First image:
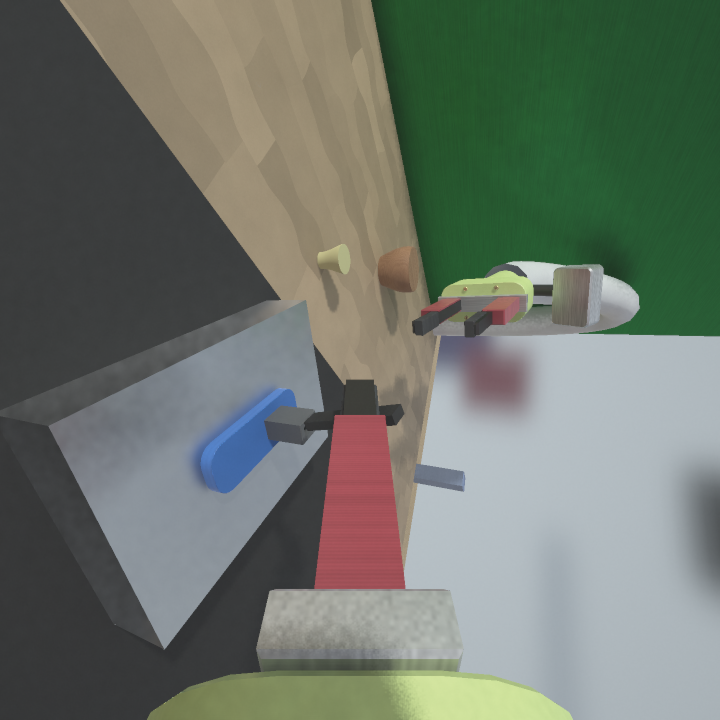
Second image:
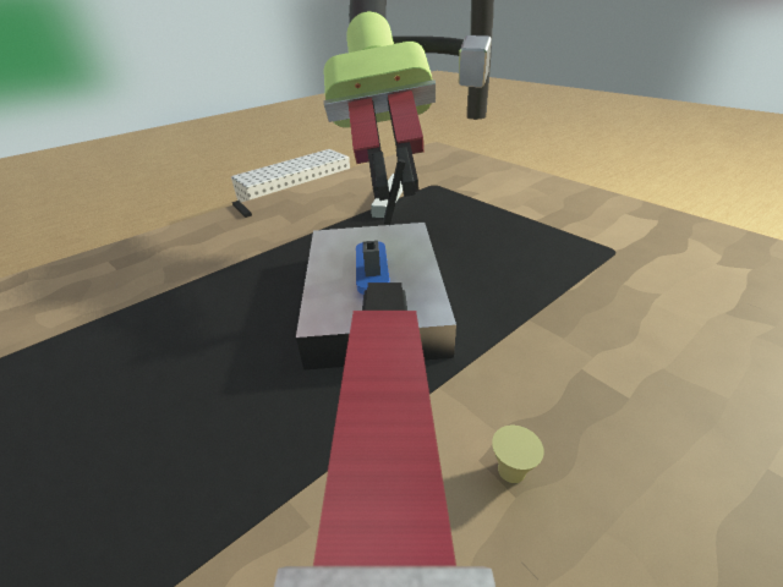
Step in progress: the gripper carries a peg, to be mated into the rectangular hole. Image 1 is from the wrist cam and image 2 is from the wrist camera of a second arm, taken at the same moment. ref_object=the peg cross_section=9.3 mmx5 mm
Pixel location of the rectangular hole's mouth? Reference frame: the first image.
(309, 426)

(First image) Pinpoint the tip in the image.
(311, 421)

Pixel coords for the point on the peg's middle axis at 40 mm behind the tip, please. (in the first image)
(381, 415)

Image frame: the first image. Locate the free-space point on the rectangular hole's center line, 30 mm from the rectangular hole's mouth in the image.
(360, 434)

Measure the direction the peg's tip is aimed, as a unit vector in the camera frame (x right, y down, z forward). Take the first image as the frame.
[-0.81, 0.16, 0.56]

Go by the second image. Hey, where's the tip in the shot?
(386, 222)

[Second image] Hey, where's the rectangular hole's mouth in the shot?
(370, 245)

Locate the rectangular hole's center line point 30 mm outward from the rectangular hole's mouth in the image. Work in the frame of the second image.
(367, 209)

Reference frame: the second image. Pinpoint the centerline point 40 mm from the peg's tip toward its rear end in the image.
(398, 171)

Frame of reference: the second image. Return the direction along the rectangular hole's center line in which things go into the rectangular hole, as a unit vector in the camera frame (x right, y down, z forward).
[0.05, 0.80, 0.60]

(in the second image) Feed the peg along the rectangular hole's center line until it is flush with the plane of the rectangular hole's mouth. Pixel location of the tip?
(387, 235)

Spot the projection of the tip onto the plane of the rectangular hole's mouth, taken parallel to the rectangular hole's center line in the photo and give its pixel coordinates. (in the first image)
(291, 418)

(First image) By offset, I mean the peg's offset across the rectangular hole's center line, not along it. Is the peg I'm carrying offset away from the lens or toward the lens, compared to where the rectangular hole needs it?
It's offset toward the lens.

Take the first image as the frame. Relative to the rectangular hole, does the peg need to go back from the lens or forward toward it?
Back from the lens, 19.5 mm.

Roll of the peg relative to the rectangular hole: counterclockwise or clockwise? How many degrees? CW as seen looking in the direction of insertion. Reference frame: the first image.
0°

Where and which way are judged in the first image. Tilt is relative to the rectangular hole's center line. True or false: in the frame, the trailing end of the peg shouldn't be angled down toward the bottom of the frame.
False

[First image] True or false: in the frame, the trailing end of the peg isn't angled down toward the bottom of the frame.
True

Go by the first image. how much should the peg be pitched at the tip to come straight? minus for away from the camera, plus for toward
+15°

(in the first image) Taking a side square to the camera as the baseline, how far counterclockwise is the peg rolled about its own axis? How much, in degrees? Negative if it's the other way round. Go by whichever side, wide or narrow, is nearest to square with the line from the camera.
+29

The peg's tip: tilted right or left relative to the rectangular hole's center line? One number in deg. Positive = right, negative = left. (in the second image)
-16

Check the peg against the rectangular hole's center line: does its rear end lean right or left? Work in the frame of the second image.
Right
